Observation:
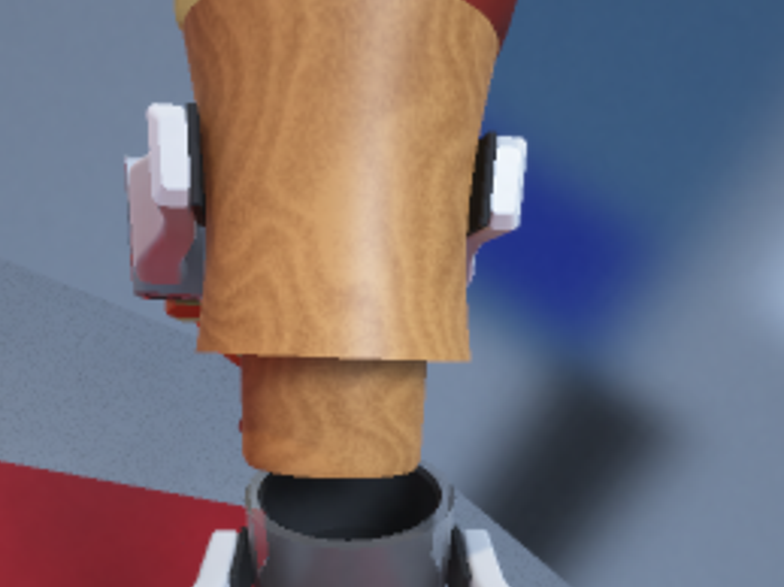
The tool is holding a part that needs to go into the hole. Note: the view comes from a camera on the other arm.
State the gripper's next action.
Swing the part's rear end 2° to the left and 18° toward the viewer, pivoting on its tip. Shift the part 0.003 m to the right. Then slide it straight in.
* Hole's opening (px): x=349, y=490
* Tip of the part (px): x=331, y=463
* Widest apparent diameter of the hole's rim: 174 px
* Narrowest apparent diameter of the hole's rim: 85 px
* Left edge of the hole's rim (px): x=263, y=491
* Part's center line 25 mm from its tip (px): x=335, y=315
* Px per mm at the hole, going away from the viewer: 2.6
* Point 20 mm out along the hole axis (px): x=348, y=386
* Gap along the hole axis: 0.006 m
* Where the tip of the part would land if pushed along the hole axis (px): x=332, y=491
